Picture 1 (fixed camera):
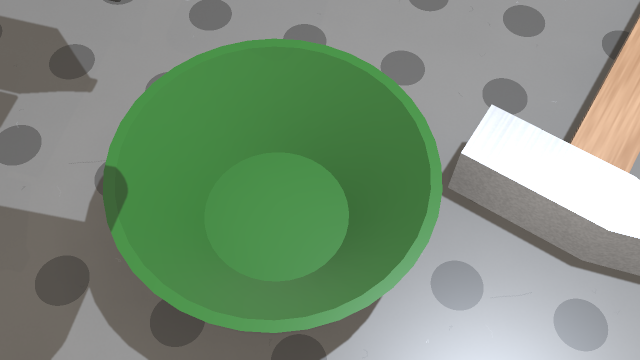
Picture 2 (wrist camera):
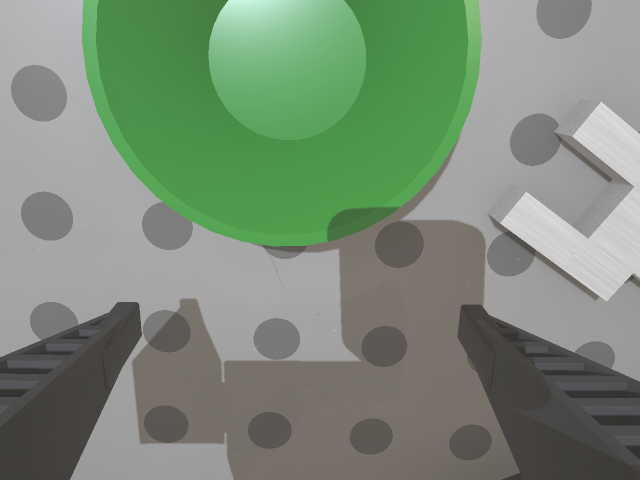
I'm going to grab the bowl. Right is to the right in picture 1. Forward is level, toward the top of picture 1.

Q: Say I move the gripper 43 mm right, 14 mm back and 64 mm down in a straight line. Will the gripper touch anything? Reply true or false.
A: true
